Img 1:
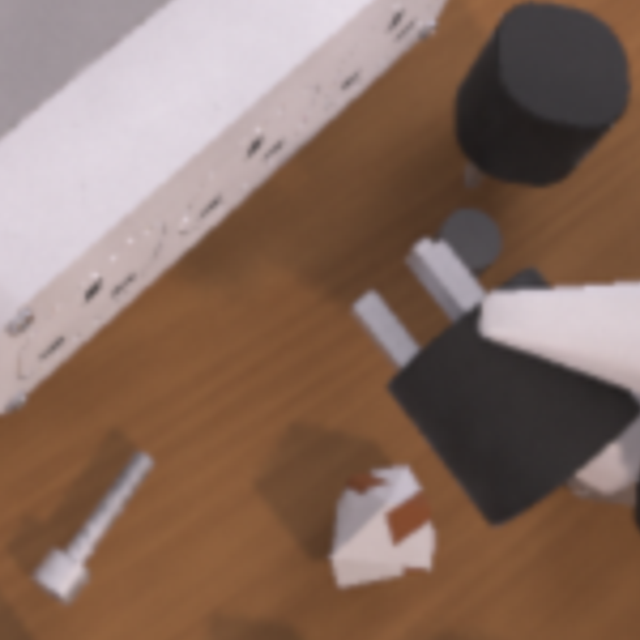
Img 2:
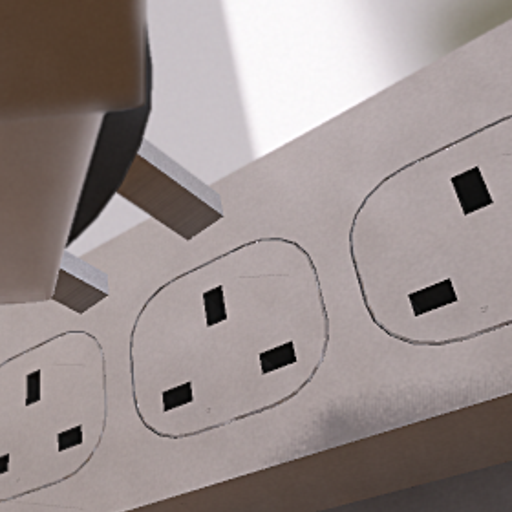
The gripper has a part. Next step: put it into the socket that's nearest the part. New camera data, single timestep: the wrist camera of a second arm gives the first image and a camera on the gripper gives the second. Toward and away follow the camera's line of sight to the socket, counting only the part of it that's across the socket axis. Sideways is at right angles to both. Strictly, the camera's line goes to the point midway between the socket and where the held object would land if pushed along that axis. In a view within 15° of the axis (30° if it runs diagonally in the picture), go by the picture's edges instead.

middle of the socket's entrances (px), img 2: [219, 336]
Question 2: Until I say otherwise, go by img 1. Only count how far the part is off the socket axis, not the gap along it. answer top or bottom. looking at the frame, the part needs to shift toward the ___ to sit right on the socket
bottom
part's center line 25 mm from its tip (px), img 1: [475, 347]
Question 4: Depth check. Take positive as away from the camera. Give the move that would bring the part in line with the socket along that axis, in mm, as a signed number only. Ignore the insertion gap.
-6.1
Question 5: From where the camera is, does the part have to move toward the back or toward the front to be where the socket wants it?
front
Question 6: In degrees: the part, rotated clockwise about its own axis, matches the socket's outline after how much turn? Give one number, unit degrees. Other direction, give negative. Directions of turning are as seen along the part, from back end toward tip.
1.2
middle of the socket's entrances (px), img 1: [249, 160]
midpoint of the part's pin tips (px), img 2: [142, 212]
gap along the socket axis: 40.9 mm
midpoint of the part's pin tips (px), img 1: [406, 260]
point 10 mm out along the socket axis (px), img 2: [192, 314]
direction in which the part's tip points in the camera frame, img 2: [0.73, 0.34, 0.59]
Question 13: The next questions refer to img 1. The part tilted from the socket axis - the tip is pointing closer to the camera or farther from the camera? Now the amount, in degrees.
4.2° farther
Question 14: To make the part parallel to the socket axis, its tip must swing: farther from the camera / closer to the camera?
closer
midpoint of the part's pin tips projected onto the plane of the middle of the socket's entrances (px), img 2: [267, 324]
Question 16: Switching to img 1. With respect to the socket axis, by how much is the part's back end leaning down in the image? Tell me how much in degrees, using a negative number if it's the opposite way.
7.3
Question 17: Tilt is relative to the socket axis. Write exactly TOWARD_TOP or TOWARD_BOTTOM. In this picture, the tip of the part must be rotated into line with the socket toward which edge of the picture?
TOWARD_BOTTOM
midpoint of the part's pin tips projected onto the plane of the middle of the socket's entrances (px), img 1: [278, 137]
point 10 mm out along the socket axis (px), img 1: [281, 191]
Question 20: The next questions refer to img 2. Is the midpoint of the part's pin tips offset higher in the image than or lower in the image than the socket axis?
higher
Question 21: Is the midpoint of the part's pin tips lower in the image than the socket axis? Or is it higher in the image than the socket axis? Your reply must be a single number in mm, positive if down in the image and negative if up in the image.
-7.7
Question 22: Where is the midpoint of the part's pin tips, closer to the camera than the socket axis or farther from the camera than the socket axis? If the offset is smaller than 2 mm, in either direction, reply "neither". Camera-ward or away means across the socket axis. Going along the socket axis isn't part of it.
closer
